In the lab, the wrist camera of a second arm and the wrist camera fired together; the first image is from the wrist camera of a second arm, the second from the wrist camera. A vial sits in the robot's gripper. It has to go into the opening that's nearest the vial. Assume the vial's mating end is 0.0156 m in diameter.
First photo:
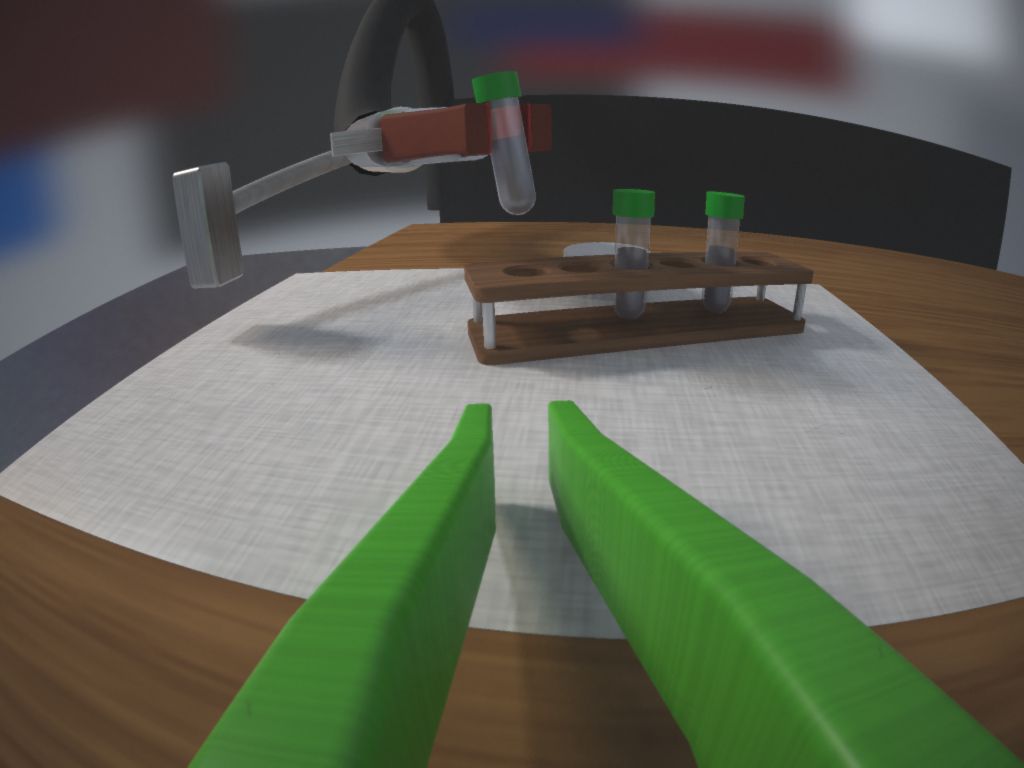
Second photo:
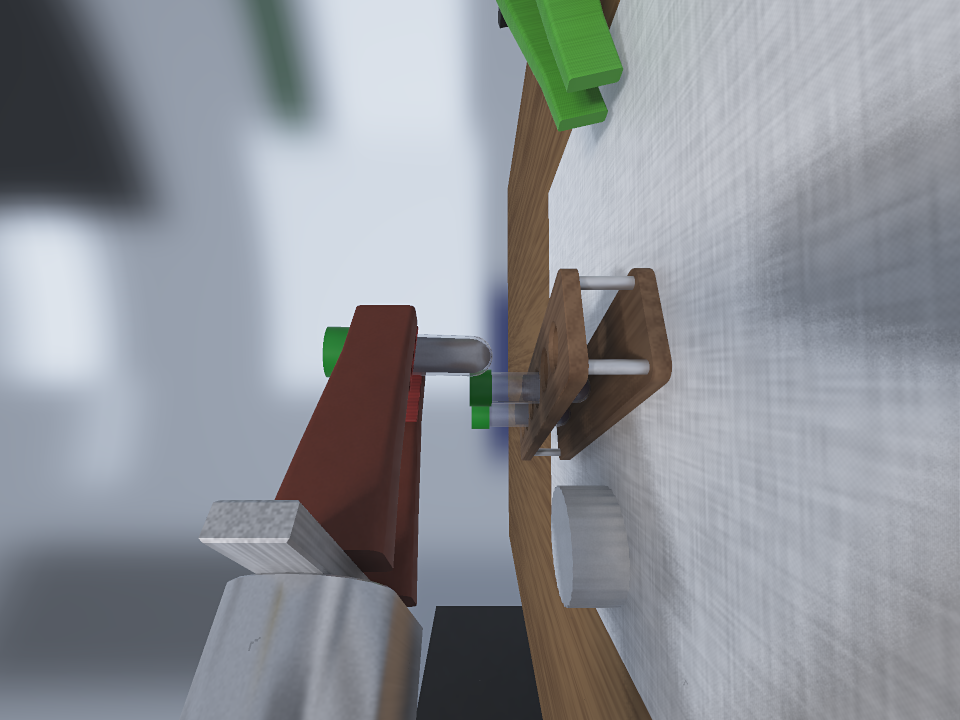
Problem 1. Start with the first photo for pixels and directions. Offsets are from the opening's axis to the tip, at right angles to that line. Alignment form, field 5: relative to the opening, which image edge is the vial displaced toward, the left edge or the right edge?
Left edge
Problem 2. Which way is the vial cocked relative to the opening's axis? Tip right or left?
right
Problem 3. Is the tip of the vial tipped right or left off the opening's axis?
right
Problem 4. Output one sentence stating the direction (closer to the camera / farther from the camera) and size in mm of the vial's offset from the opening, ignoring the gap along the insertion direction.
The vial is 4.0 mm farther from the camera.
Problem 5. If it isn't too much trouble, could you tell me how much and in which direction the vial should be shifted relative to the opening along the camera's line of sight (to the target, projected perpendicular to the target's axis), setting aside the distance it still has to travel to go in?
4.0 mm toward the camera
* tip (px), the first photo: (520, 214)
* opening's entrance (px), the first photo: (526, 270)
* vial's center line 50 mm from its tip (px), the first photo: (499, 100)
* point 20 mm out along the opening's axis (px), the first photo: (525, 225)
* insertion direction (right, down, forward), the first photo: [0.03, 0.89, 0.45]
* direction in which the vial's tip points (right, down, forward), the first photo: [0.18, 0.88, 0.44]
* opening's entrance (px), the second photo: (553, 347)
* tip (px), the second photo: (491, 356)
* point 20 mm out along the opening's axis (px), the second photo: (502, 347)
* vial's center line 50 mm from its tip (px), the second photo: (358, 352)
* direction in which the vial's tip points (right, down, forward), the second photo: [0.99, 0.03, 0.15]
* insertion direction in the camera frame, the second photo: [1.00, 0.00, 0.00]
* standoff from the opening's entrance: 24.2 mm
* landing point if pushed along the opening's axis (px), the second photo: (554, 356)
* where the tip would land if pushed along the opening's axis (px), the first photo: (521, 268)
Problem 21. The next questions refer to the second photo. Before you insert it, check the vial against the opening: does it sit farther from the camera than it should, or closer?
Closer
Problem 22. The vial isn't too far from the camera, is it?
No, it isn't.
